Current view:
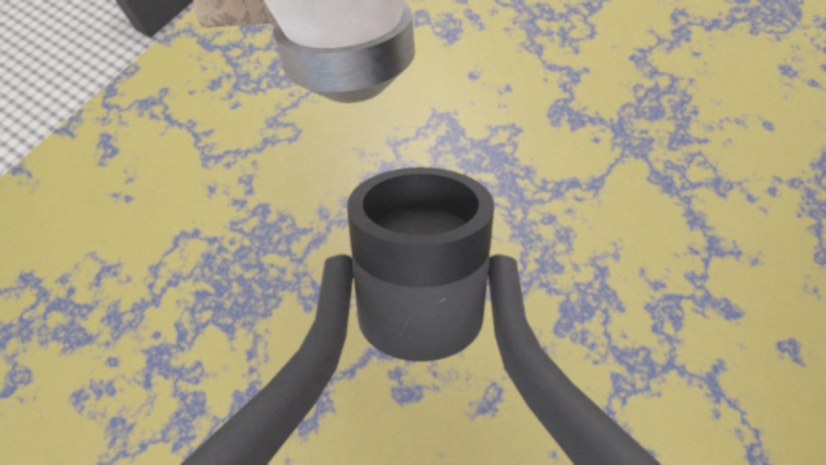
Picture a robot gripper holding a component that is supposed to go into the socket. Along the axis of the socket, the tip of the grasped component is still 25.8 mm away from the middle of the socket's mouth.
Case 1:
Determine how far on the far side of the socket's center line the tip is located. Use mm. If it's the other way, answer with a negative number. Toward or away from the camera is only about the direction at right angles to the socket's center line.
2.5
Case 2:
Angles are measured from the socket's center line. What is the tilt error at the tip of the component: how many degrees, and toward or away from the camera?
11° away from the camera
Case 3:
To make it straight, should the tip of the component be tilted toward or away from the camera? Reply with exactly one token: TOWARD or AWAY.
TOWARD
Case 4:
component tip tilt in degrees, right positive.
5
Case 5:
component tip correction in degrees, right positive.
-5
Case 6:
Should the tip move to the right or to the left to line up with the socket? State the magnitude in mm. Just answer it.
Right, 12.8 mm
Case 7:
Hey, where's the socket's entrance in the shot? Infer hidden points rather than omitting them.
(420, 201)
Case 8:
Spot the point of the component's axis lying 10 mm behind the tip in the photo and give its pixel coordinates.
(345, 36)
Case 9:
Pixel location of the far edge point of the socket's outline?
(417, 173)
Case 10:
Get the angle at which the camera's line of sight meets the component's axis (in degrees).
61 degrees
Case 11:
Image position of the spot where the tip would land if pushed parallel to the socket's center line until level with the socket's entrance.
(363, 197)
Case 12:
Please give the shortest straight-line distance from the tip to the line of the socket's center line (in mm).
13.0 mm
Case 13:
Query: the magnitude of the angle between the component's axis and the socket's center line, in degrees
12 degrees
